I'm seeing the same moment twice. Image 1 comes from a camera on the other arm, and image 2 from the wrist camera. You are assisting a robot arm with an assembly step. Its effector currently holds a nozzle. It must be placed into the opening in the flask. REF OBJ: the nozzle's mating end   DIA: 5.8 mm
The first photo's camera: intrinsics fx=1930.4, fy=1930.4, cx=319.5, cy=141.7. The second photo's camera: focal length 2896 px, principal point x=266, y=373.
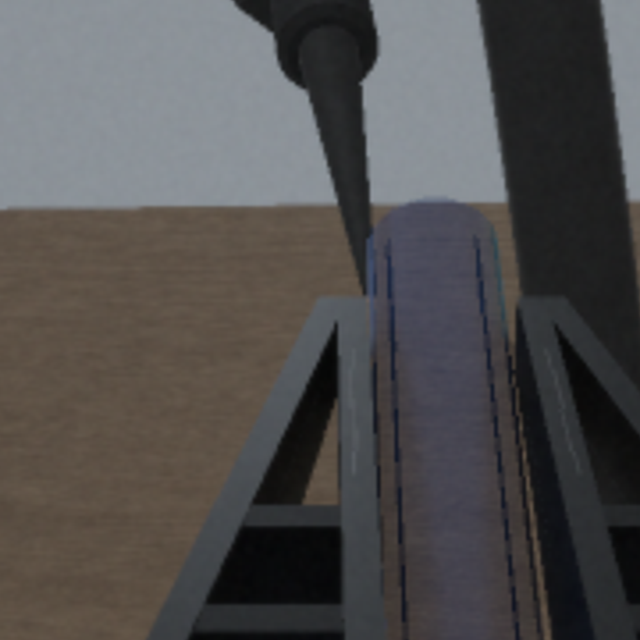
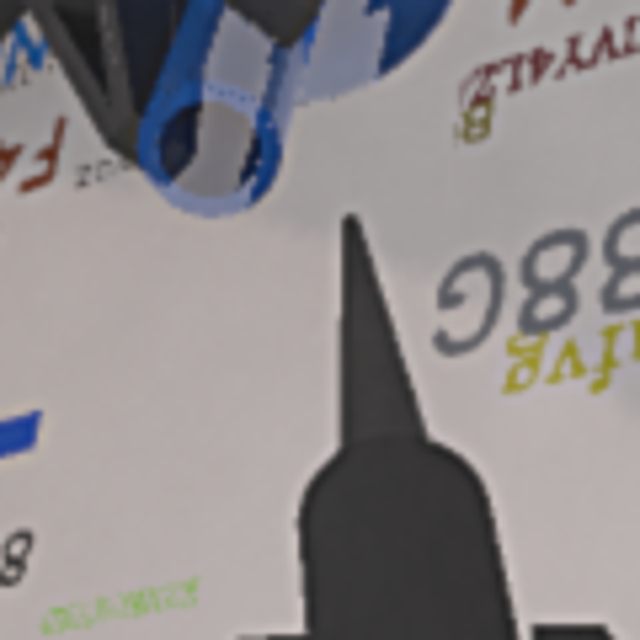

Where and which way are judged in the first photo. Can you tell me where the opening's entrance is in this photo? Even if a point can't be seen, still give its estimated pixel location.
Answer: x=432, y=248
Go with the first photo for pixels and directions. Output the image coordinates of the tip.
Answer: x=369, y=291
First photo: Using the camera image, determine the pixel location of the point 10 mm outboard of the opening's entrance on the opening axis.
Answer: x=426, y=165
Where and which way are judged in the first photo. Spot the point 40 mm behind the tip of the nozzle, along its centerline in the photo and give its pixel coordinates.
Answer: x=327, y=48
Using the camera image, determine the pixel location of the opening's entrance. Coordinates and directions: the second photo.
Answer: x=209, y=150
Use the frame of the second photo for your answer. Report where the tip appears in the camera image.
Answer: x=351, y=222
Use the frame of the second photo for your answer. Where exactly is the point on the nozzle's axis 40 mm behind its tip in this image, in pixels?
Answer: x=394, y=521
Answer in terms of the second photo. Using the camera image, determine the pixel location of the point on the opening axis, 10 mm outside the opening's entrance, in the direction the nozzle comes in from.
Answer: x=190, y=206
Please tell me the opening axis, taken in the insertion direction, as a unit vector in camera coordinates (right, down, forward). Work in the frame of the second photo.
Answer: [0.10, -0.42, 0.90]
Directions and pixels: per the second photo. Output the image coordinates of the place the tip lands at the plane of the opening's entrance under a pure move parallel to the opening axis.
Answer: x=357, y=189
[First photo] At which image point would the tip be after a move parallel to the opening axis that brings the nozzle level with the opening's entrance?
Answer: x=371, y=341
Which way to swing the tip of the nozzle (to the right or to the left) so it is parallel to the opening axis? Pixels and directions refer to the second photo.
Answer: right
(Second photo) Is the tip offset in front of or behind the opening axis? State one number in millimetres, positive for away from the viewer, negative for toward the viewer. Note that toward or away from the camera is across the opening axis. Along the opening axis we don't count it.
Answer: 0
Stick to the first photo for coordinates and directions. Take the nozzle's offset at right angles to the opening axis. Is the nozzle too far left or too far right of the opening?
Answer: left
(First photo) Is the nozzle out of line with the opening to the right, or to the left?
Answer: left
